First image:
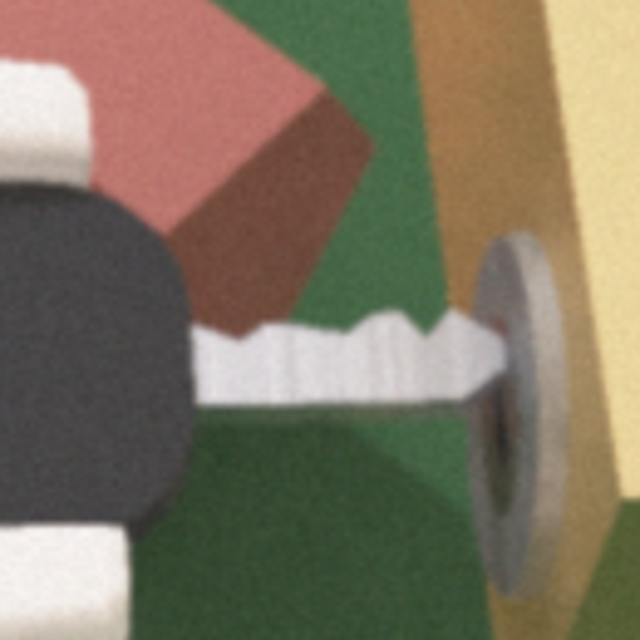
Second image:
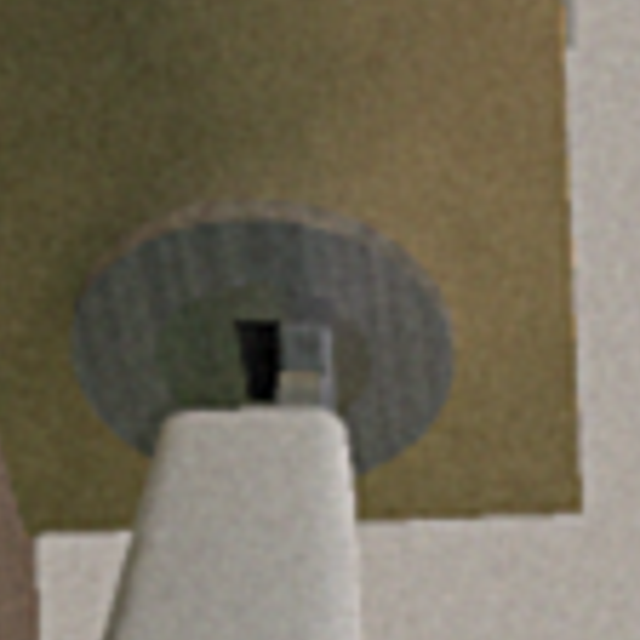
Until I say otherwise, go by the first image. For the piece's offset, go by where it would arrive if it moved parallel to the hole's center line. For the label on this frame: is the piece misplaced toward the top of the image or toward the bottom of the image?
Top
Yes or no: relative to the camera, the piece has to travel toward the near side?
No
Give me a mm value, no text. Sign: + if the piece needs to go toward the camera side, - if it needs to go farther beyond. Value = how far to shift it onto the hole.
-1.4
